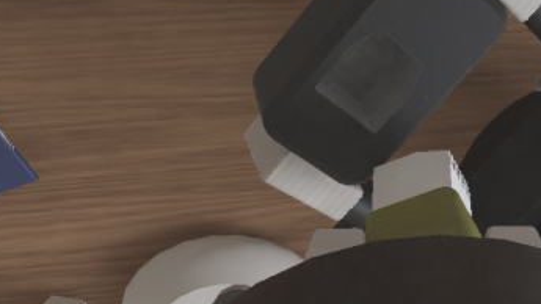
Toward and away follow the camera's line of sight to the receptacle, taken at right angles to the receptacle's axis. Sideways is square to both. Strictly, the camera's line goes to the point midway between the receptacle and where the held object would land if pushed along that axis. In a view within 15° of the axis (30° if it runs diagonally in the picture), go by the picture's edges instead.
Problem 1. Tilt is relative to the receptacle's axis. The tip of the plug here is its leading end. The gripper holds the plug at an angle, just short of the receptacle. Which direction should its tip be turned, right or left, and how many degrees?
Left, 16.9 degrees

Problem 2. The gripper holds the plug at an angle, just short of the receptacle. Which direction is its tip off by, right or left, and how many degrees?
Right, 16.9 degrees

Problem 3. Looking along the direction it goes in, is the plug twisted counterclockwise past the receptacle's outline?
No.

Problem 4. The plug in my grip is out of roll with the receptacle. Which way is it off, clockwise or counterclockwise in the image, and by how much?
Clockwise, by 19.8°.

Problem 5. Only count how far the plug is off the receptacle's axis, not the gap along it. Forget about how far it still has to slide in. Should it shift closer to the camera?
Yes

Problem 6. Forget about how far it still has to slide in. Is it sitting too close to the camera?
No
